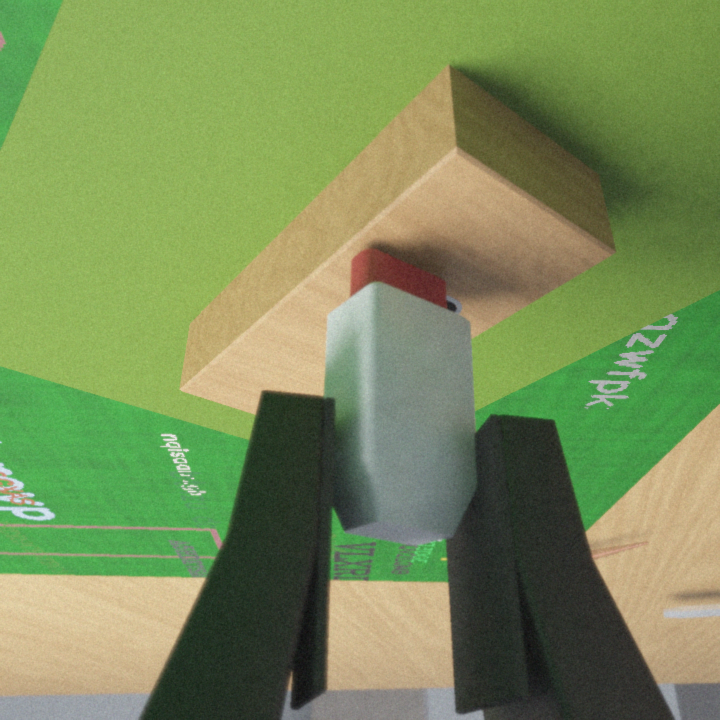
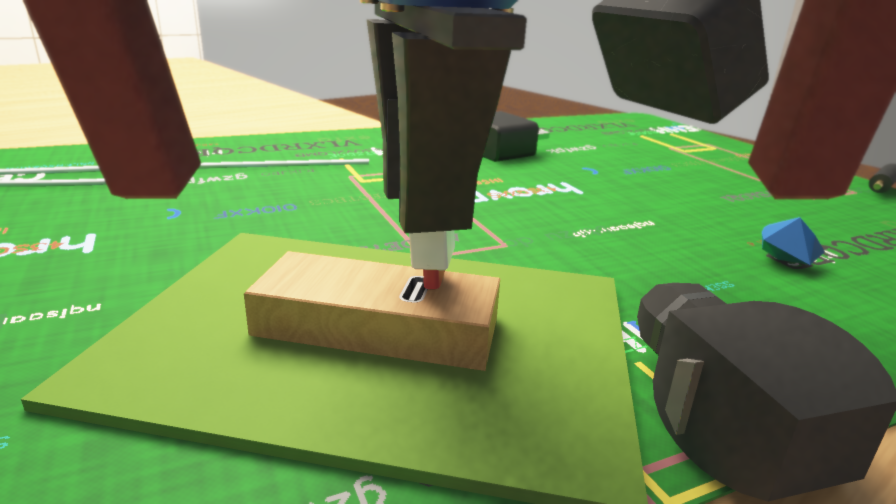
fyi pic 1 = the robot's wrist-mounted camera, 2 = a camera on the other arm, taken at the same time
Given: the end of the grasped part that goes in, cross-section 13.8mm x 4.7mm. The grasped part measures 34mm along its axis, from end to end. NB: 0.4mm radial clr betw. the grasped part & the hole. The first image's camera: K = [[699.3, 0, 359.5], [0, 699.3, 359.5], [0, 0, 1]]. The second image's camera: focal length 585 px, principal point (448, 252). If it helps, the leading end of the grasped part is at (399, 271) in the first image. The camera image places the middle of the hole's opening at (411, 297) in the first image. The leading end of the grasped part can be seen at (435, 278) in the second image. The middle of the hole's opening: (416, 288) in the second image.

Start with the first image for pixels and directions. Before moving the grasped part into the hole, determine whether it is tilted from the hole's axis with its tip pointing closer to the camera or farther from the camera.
closer
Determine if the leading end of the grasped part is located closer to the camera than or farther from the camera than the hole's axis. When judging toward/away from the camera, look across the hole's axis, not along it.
closer
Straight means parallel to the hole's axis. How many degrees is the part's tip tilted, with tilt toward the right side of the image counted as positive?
2°
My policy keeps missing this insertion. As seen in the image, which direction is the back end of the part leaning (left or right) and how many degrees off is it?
Left, 2 degrees
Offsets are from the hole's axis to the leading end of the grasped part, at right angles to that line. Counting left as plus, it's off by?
1.6 mm
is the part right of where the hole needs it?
no
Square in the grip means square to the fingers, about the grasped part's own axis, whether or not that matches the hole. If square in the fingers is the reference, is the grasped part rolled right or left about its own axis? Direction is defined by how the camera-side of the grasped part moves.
right
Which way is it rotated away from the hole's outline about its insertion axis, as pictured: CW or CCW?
CCW
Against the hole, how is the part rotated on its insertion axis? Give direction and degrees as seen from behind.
Anticlockwise 2°
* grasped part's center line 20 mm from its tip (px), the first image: (399, 413)
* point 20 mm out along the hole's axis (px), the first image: (416, 426)
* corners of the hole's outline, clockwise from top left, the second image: (412, 276), (430, 278), (419, 301), (400, 299)
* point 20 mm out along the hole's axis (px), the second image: (417, 224)
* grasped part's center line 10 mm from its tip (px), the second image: (433, 247)
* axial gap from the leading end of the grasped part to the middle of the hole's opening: 1.0 mm
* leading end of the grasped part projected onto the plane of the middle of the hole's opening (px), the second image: (435, 281)
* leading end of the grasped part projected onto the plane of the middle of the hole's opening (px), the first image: (399, 265)
